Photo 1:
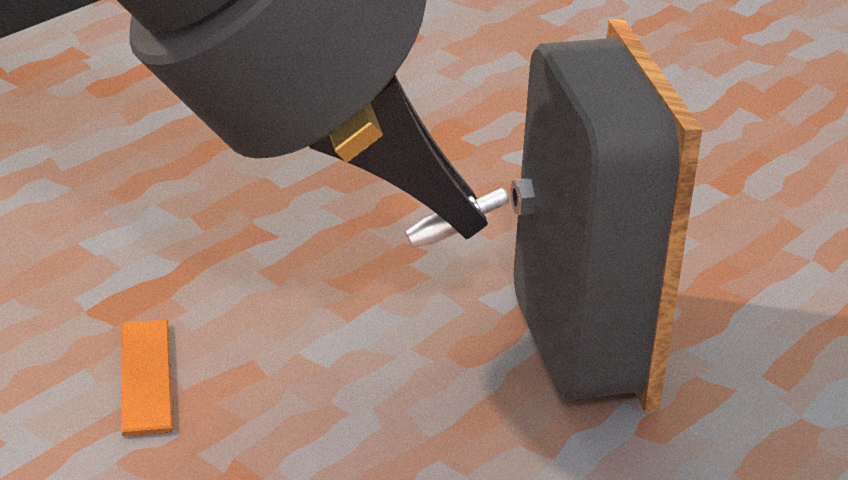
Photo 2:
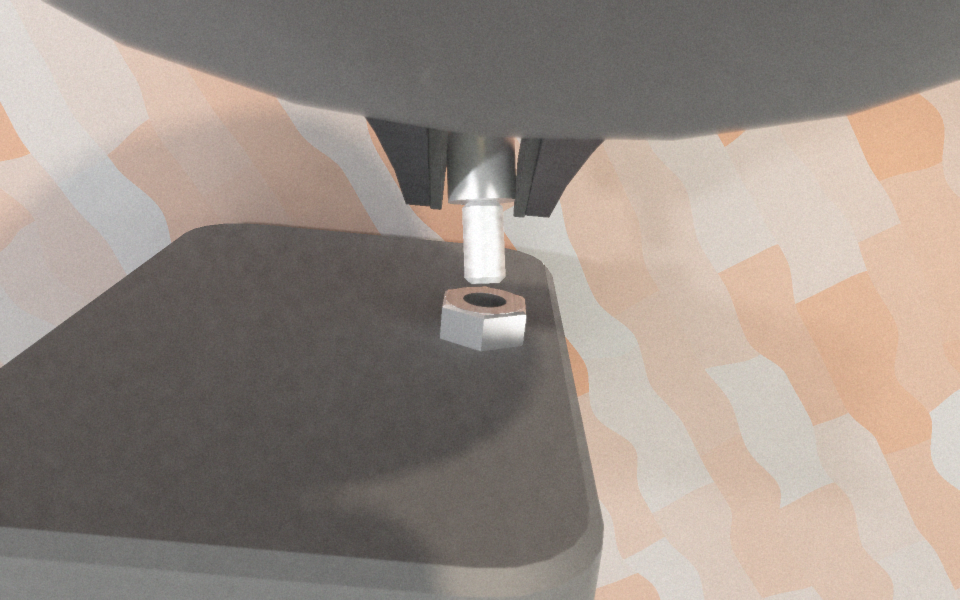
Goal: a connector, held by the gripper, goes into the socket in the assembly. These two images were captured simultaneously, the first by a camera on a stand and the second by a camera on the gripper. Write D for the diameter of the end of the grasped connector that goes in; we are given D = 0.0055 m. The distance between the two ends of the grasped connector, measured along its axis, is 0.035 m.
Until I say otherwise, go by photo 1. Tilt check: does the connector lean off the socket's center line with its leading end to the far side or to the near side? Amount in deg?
4° to the near side
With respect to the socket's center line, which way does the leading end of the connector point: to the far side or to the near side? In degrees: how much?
4° to the near side
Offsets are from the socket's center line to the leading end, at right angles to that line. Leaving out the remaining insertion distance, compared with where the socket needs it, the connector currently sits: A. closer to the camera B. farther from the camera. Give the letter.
A
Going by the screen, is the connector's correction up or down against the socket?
The correction is down on the screen.
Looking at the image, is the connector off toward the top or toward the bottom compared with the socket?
It's off toward the top of the image.
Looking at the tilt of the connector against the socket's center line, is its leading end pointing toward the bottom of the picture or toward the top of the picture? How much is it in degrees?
19° up
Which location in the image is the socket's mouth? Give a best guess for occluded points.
(515, 197)
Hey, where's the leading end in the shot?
(506, 194)
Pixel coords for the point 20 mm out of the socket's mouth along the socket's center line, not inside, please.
(455, 203)
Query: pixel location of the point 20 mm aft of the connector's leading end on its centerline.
(451, 220)
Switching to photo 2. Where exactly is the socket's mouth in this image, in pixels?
(484, 300)
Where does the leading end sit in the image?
(485, 283)
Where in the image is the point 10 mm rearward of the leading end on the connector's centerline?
(482, 209)
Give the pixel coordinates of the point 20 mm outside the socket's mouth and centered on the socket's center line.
(499, 155)
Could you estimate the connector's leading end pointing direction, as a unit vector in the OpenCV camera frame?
[0.04, 1.00, 0.01]
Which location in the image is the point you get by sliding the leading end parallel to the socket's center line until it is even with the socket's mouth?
(483, 303)
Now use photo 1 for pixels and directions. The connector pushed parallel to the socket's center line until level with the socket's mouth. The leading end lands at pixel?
(515, 193)
